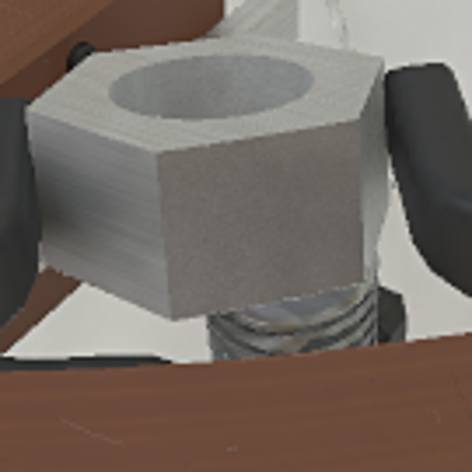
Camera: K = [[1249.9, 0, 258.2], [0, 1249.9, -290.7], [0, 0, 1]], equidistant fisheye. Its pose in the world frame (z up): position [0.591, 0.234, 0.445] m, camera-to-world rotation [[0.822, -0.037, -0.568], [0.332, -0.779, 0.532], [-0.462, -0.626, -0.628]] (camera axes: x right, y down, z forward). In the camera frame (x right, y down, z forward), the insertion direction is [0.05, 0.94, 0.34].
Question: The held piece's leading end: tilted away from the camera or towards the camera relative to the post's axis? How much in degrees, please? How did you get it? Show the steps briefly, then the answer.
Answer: Leading end at [222, 238]
10 mm back along its center line: [215, 149]
If it were straight, that would be at [216, 166]
The difference has a component of 20.6 px away from the camera
At about 6.41 px/mm, that's 20.6 / 6.41 = 3.2 mm
Its rear end leans asin(3.2 / 10) = 19° that way, so its leading end points towards the camera
Final answer: 19° towards
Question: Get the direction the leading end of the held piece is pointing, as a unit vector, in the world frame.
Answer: [0.00, -0.75, -0.67]
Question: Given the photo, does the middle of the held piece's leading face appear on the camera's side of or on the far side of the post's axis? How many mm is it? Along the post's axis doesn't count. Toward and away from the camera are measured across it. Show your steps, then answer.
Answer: Leading end at [222, 238], post at [289, 257]
Gap along the axis ≈ 8.2 mm
Pushed straight on, it lands at [227, 291]
Its miss has a component of 30.2 px towards the camera
Scale that way ≈ 6.44 px/mm
Offset = 30.2 / 6.44 = 4.7 mm
Final answer: 4.7 mm to the camera's side
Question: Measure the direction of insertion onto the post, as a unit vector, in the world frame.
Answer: [-0.19, -0.53, -0.82]
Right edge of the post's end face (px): [371, 250]
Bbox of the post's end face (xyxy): [207, 203, 372, 317]
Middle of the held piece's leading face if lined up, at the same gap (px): [286, 203]
